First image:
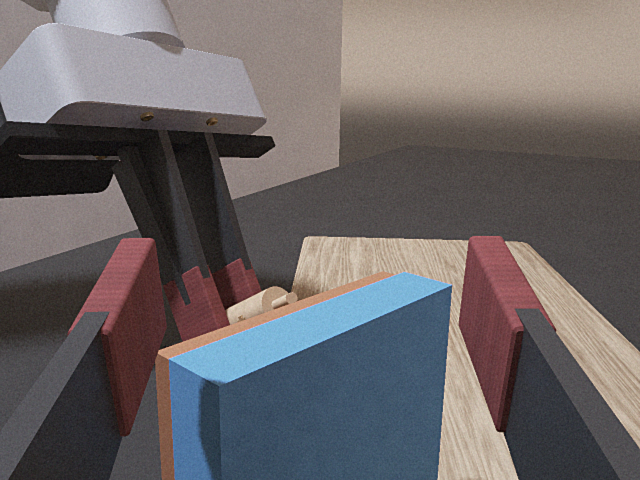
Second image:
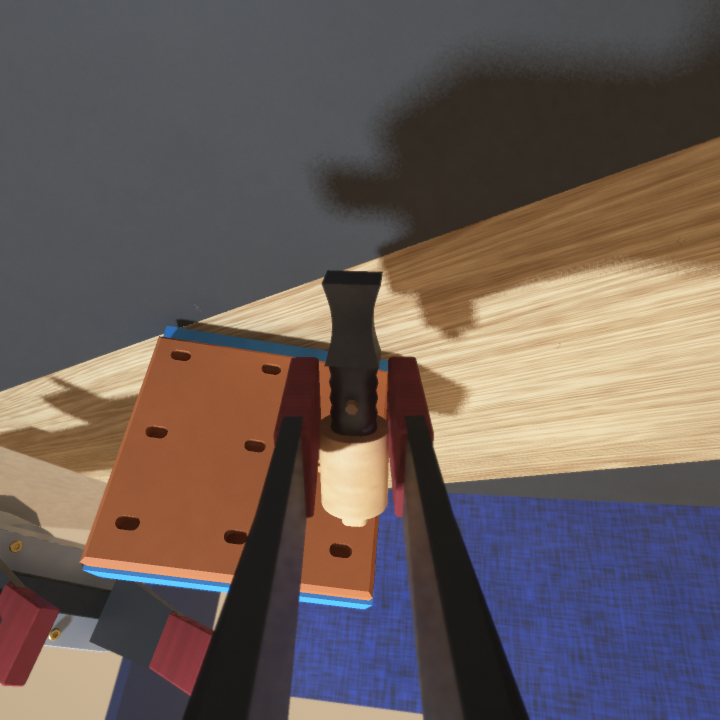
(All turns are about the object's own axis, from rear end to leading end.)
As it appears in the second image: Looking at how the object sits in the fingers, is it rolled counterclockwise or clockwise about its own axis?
clockwise
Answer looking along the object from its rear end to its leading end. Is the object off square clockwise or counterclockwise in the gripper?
clockwise
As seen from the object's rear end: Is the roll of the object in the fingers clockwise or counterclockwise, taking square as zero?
clockwise
